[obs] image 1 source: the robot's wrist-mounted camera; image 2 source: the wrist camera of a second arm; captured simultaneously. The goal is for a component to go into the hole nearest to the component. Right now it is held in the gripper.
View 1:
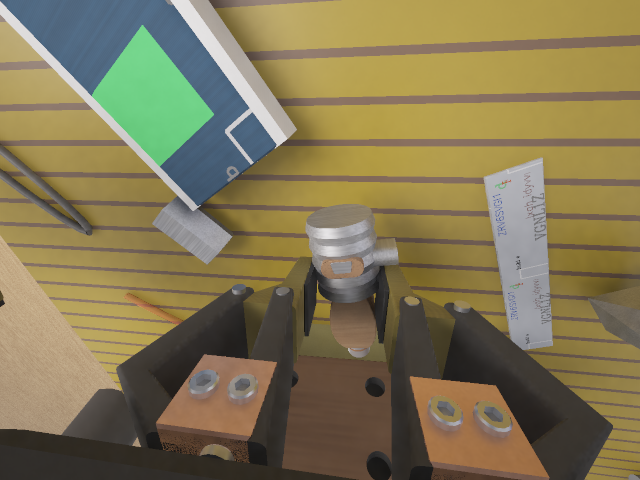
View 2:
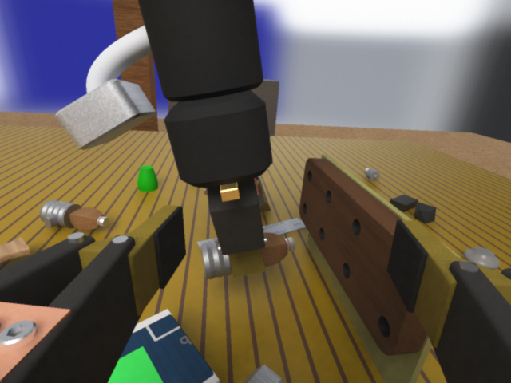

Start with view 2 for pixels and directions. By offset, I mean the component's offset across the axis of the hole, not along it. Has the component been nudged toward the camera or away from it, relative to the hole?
Toward it
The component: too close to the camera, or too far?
Too close
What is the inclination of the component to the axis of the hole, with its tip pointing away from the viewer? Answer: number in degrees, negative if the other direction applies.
+3
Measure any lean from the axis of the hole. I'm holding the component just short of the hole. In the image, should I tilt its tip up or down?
Down
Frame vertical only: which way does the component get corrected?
Toward the top
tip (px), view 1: [359, 349]
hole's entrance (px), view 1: [375, 386]
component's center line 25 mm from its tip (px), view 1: [353, 311]
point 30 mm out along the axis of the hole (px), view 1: [378, 353]
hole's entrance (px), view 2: [321, 234]
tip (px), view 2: [292, 243]
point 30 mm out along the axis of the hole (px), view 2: [289, 234]
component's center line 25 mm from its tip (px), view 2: [264, 249]
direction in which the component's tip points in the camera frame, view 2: [0.96, -0.14, 0.24]
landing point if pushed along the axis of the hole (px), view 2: [325, 242]
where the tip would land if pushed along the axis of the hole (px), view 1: [357, 380]
